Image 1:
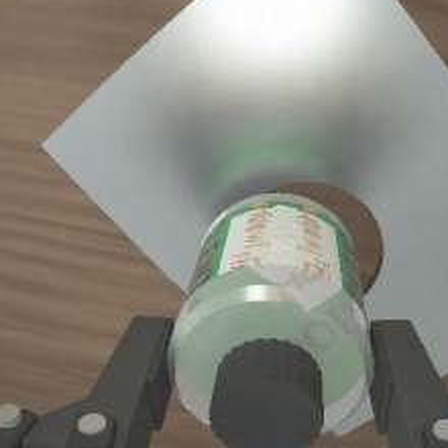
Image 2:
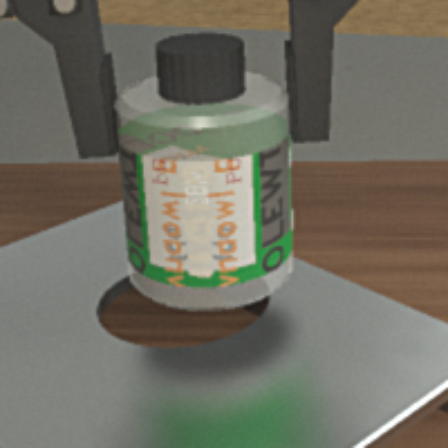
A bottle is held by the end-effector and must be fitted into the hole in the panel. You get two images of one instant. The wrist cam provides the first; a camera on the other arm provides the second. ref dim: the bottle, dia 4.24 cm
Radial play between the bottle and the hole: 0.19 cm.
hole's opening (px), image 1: (305, 256)
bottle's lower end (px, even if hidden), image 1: (278, 261)
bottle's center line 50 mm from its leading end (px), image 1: (269, 381)
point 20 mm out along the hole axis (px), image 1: (309, 291)
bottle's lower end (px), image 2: (211, 273)
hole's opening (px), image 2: (183, 300)
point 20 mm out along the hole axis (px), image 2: (176, 232)
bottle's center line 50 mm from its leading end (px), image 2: (202, 90)
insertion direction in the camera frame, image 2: [0.05, 0.93, 0.37]
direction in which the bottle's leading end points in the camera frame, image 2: [0.02, 0.93, 0.36]
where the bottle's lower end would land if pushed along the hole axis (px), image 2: (214, 303)
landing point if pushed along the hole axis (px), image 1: (278, 247)
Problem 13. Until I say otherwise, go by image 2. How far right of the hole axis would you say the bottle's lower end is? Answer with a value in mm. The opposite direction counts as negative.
8.0
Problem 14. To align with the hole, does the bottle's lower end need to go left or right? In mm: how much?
left, 8.0 mm
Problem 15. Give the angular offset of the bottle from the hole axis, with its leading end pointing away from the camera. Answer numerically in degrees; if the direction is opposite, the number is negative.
0
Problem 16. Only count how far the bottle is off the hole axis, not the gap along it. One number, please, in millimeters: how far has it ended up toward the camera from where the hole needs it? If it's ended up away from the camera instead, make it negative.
+3.5 mm
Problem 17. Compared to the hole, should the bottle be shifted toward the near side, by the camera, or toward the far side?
Toward the far side, 3.5 mm.
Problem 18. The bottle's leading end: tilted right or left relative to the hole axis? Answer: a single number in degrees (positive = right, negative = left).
-2
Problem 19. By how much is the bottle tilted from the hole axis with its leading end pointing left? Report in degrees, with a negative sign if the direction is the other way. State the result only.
2
